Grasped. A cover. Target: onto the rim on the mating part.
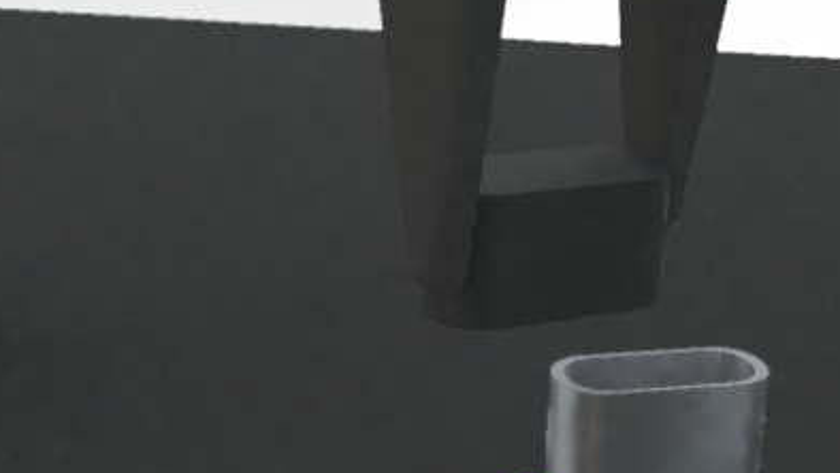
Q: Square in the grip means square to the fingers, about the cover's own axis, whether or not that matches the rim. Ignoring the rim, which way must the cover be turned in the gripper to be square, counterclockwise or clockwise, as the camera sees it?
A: It must be turned counterclockwise in the gripper.
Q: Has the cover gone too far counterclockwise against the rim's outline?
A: Yes
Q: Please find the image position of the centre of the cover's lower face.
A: (540, 298)
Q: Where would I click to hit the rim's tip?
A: (660, 369)
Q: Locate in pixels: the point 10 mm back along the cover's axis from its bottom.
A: (544, 216)
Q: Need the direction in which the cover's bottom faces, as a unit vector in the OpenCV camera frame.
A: [-0.04, 0.97, 0.26]
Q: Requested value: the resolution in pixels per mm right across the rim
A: 8.5
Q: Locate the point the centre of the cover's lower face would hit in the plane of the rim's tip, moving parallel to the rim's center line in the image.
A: (536, 364)
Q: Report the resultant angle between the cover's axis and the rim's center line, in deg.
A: 0
